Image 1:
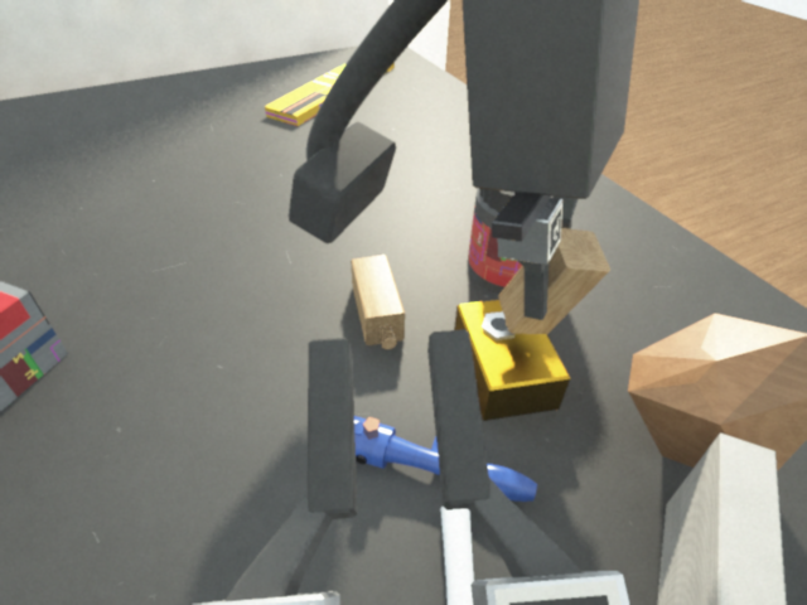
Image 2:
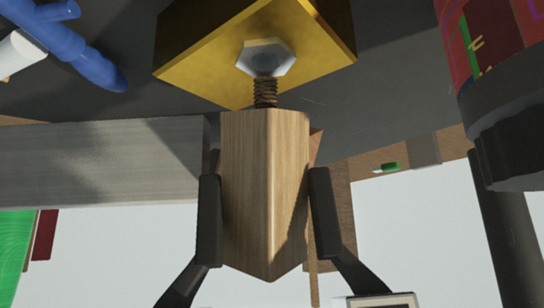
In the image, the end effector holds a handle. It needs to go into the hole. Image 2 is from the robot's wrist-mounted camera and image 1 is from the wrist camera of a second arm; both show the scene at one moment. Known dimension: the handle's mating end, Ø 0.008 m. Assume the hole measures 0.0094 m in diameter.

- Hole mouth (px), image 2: [265, 62]
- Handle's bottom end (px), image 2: [265, 78]
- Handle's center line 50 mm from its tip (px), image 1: [570, 261]
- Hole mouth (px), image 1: [500, 324]
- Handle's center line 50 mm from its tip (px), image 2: [265, 236]
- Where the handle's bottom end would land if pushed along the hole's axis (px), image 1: [512, 328]
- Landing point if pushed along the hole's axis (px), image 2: [265, 73]
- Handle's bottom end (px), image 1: [512, 326]
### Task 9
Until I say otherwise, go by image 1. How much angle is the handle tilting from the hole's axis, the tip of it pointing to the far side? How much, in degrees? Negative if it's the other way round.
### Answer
6
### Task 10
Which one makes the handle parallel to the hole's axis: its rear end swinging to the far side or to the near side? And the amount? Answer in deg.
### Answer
Far side, 6 degrees
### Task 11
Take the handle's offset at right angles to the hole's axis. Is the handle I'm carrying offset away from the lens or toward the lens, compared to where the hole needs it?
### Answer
It's offset toward the lens.
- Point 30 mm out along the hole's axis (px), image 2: [268, 161]
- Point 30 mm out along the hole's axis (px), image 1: [510, 276]
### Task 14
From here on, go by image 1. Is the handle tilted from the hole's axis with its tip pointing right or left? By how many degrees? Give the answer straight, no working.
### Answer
Left, 19 degrees
